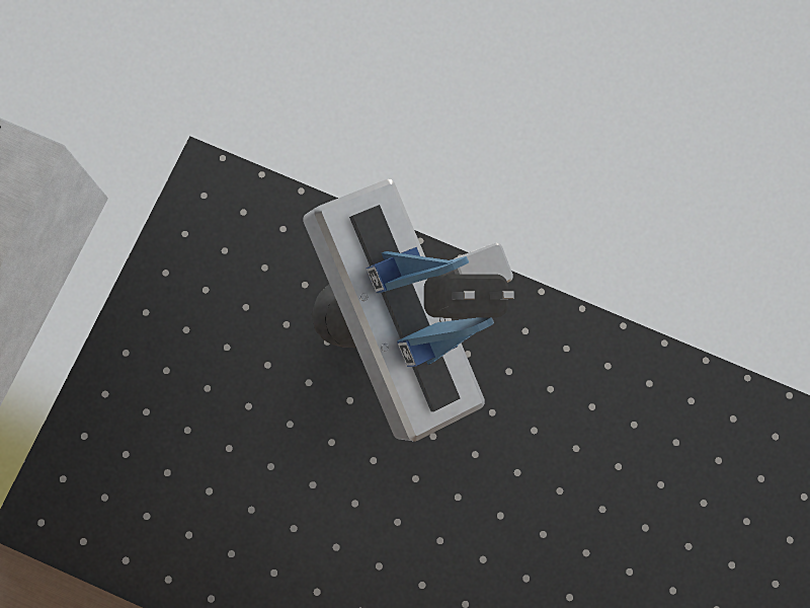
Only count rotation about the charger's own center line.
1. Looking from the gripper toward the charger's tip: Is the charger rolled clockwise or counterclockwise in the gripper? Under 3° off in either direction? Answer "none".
Counterclockwise
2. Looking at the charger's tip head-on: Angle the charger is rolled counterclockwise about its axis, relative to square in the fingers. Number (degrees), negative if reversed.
-22
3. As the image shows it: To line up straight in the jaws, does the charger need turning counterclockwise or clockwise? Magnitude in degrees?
Counterclockwise, 22°
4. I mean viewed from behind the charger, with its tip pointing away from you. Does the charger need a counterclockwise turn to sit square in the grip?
No
